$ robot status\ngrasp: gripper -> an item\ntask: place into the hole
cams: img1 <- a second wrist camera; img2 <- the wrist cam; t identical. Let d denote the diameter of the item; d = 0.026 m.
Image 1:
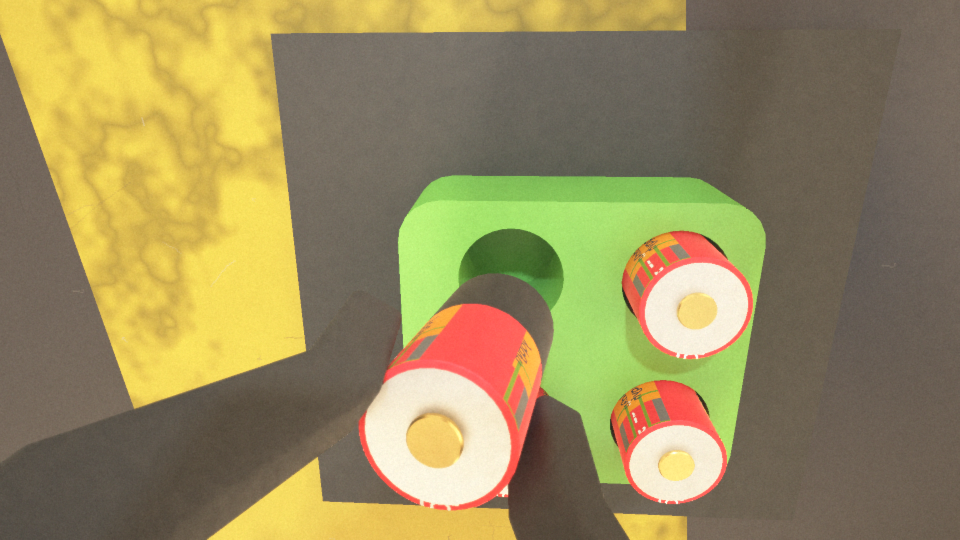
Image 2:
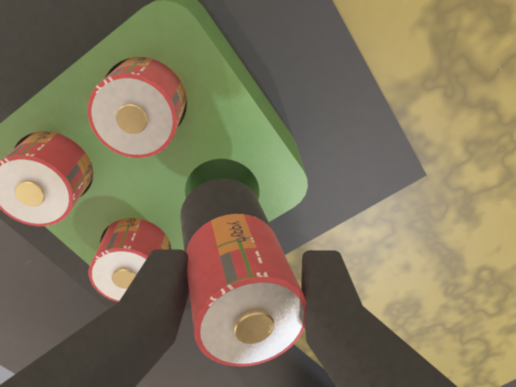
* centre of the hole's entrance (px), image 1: [510, 279]
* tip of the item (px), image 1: [498, 326]
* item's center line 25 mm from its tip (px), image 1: [473, 371]
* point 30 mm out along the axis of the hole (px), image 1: [510, 327]
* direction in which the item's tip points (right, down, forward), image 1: [0.23, -0.25, 0.94]
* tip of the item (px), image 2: [220, 214]
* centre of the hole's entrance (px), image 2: [222, 192]
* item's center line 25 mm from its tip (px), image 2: [233, 259]
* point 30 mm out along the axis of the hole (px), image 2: [219, 238]
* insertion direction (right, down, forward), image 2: [-0.04, -0.49, 0.87]
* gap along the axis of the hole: 22 mm
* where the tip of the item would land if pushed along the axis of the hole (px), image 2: [223, 182]
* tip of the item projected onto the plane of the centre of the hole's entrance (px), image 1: [500, 290]
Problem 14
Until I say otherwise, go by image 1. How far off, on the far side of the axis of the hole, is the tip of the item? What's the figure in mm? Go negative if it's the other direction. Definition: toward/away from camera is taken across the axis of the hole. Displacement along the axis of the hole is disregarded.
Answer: +3
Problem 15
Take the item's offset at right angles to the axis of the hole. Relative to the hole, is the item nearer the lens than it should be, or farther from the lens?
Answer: Farther
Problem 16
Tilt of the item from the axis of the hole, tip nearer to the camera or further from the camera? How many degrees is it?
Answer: 4 degrees further
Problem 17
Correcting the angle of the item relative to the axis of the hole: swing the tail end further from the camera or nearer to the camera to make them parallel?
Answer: further
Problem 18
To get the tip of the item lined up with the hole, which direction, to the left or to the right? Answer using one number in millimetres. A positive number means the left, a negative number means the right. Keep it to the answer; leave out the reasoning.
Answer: -3
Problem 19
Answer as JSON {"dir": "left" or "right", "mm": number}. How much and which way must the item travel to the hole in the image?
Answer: {"dir": "right", "mm": 3}
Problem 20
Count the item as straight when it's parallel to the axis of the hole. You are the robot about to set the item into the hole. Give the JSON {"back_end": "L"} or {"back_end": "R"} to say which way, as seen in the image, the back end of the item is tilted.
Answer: {"back_end": "L"}
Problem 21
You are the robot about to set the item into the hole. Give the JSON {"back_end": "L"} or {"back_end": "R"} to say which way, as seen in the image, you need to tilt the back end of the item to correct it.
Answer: {"back_end": "R"}
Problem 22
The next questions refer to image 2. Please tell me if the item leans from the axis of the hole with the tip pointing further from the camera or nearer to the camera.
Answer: further
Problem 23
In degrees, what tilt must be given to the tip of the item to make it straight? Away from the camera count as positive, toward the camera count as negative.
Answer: -3°
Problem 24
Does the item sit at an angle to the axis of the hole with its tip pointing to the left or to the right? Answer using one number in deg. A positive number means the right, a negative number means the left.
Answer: -10
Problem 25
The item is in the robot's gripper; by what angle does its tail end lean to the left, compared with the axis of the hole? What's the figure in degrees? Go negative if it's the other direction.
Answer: -10
